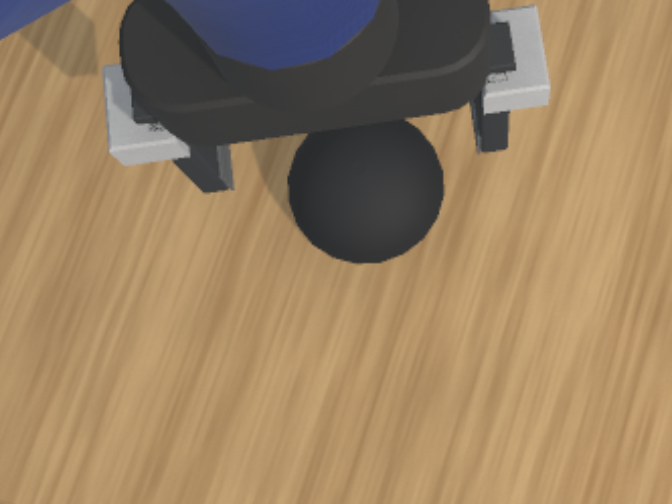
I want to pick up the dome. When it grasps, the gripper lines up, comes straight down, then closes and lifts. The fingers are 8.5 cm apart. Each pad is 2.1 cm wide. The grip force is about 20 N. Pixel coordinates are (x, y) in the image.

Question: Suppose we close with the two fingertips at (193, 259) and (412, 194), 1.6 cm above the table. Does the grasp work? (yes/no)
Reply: no
